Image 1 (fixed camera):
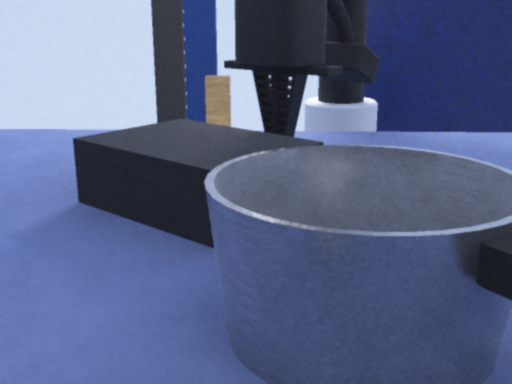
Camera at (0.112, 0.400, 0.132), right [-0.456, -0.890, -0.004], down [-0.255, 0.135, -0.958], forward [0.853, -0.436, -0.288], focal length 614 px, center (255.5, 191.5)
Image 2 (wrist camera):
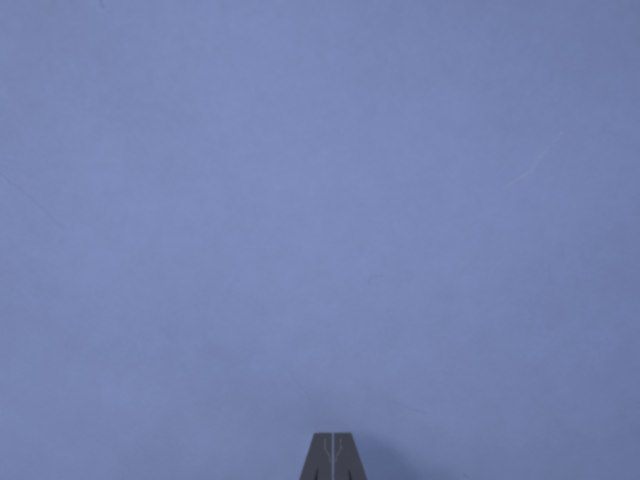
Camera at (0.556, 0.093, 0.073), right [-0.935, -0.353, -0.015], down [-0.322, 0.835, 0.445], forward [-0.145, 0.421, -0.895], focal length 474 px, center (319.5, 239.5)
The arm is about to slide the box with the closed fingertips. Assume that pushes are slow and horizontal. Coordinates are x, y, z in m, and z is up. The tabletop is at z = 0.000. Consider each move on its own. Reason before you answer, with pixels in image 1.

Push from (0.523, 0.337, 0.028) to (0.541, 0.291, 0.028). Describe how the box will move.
Center of mass: (197, 173)
Path: (59, 171) to (120, 157)
Looking along the push, its line passes 0.060 m left of the center of mass.
Pushing on the left turns it clockwise.
Answer: It slides, and turns clockwise by about 20° (seen from above).

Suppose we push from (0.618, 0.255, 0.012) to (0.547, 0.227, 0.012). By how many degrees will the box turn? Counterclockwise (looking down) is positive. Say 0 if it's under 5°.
Center of mass: (197, 173)
Path: (138, 152) to (200, 167)
Looking along the push, its line passes 0.042 m left of the center of mass.
Pushing on the left turns it clockwise.
Answer: -13

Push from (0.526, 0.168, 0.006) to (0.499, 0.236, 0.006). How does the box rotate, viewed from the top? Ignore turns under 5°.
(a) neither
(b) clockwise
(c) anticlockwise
Center of mass: (197, 173)
Path: (279, 171) to (213, 192)
The line of the push goes through the center of mass.
That leaves almost no lever to turn it.
Answer: a
